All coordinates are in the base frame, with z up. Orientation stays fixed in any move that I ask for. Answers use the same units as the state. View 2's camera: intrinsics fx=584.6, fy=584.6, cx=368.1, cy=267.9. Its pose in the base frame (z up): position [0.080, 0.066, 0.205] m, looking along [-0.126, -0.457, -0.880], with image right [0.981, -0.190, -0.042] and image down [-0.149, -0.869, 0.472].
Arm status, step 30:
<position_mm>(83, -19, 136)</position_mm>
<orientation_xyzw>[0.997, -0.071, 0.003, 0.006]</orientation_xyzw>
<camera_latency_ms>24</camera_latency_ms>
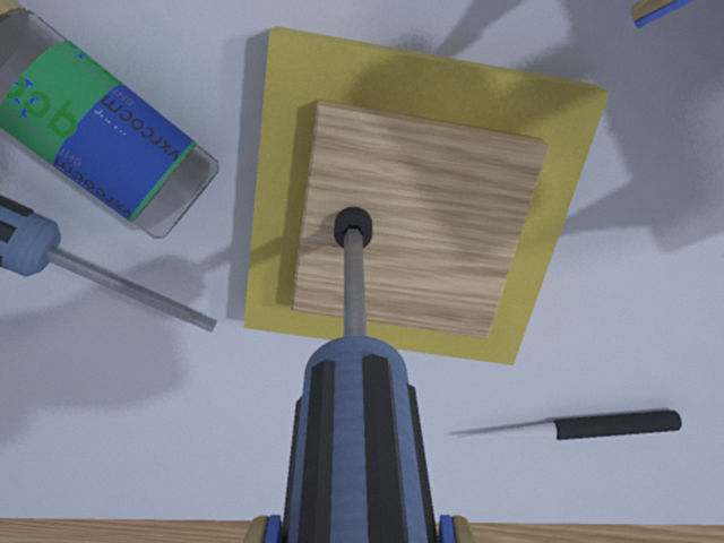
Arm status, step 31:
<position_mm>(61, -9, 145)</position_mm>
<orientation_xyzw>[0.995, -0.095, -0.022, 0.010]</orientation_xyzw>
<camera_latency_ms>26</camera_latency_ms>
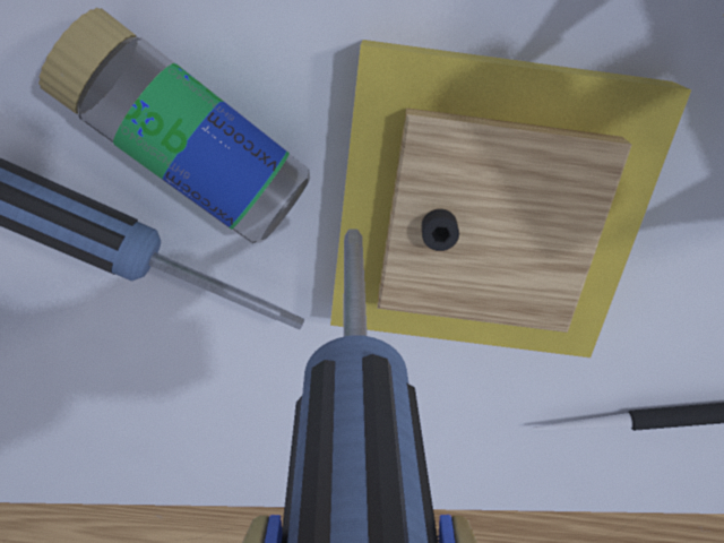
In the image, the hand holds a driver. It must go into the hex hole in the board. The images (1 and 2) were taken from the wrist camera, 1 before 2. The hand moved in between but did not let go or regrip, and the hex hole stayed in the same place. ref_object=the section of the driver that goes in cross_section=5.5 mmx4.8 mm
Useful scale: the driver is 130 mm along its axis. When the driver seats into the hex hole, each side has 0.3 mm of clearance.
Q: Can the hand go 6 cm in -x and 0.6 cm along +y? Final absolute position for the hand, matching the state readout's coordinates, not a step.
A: (1, -3, 145)
